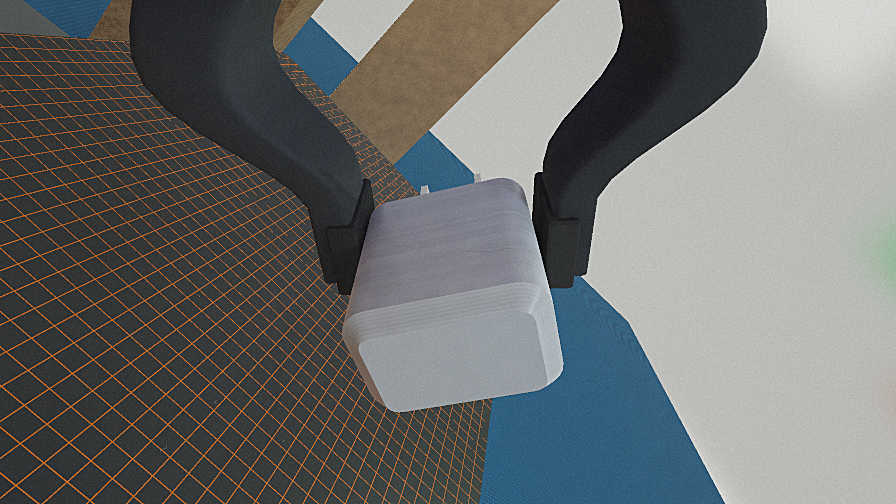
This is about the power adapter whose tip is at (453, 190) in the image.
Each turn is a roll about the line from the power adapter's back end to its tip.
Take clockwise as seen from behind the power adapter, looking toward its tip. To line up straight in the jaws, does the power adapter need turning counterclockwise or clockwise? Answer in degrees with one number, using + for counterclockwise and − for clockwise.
-11

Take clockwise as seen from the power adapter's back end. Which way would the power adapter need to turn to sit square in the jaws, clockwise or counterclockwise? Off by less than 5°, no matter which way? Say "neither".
Clockwise

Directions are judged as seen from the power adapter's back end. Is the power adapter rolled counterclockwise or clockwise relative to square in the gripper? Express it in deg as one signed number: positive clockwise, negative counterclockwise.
-11
